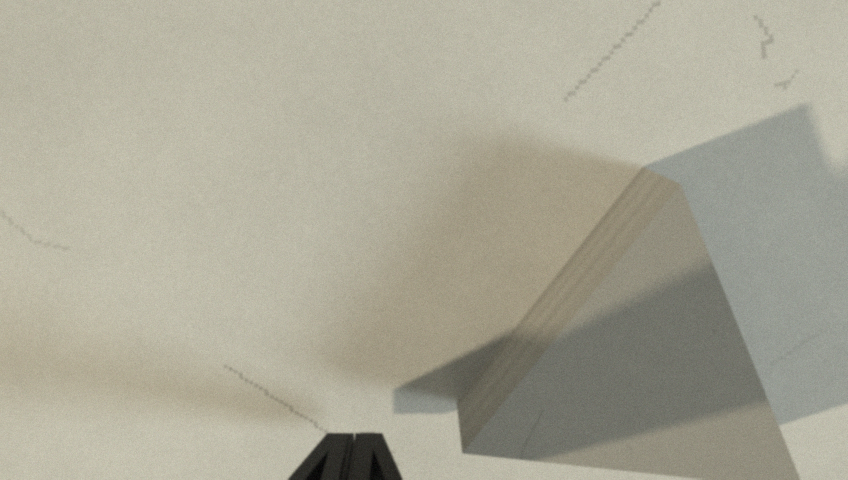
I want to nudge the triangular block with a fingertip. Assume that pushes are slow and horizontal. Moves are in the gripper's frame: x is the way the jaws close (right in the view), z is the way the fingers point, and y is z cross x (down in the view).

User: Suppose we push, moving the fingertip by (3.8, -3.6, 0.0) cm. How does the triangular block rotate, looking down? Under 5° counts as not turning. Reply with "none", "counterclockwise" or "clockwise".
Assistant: clockwise
